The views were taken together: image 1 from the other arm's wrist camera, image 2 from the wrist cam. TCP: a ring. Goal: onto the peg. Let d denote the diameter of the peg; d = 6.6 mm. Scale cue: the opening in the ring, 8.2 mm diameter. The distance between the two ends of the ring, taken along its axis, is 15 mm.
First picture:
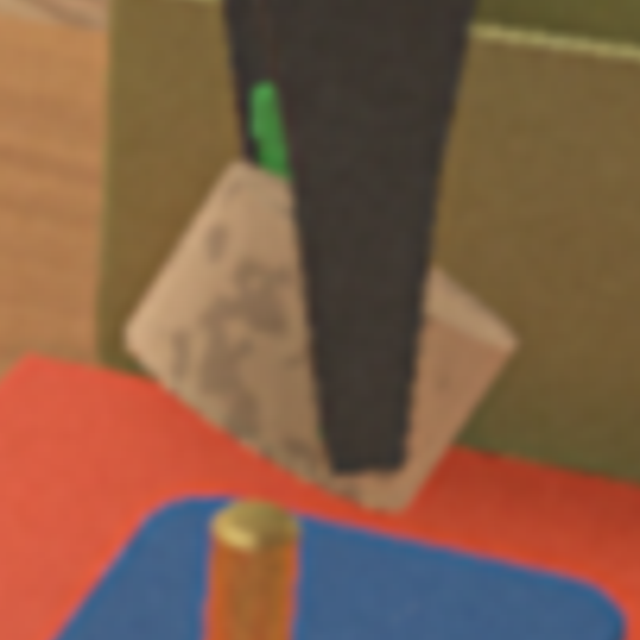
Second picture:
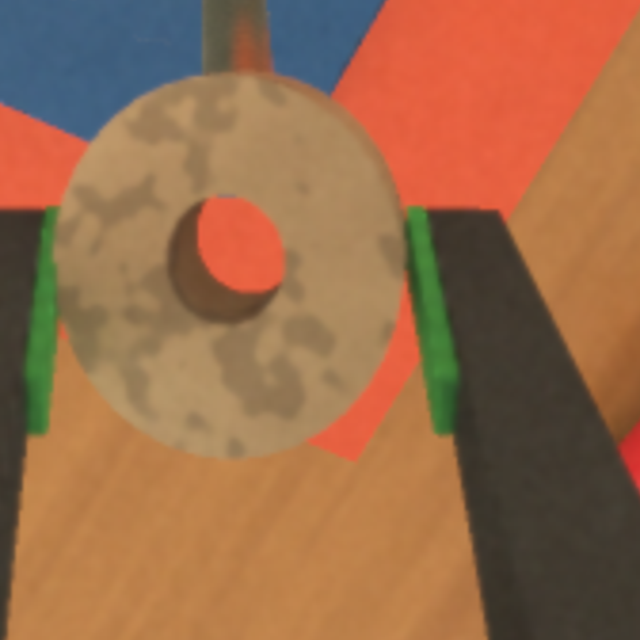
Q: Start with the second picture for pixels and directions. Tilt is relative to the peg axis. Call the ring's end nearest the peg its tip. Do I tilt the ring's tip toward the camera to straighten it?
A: Yes.
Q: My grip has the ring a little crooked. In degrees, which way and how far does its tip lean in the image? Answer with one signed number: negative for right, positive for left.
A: -7°
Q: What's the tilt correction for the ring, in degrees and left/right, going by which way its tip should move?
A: 7° left
